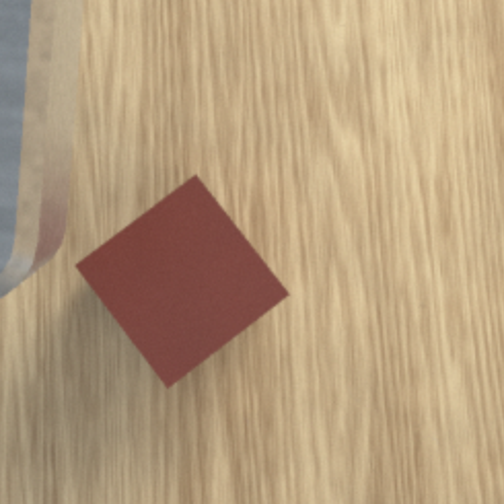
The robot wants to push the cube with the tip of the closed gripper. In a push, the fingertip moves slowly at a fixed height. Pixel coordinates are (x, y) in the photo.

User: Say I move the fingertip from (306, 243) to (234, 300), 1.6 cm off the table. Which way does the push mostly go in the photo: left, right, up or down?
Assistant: left

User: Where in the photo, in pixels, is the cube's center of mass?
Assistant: (179, 285)

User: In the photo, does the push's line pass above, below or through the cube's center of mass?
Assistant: Below it

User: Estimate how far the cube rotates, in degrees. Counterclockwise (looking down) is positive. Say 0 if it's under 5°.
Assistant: -20
